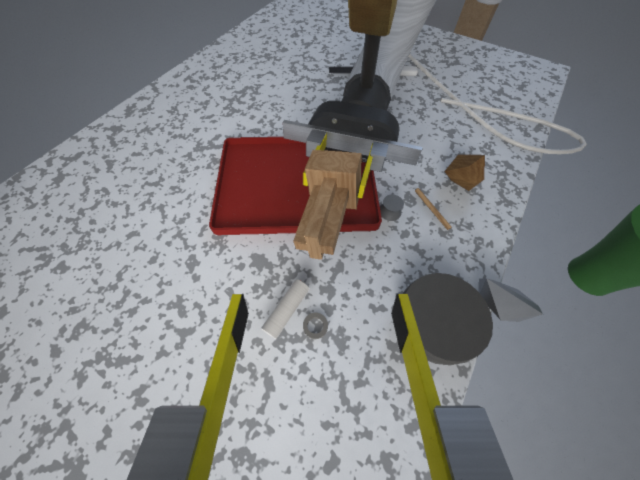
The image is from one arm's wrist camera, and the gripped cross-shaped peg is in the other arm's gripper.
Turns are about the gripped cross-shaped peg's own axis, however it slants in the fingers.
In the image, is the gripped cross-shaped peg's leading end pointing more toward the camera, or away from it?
Toward
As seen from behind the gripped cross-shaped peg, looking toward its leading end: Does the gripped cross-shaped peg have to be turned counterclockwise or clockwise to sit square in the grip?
Counterclockwise
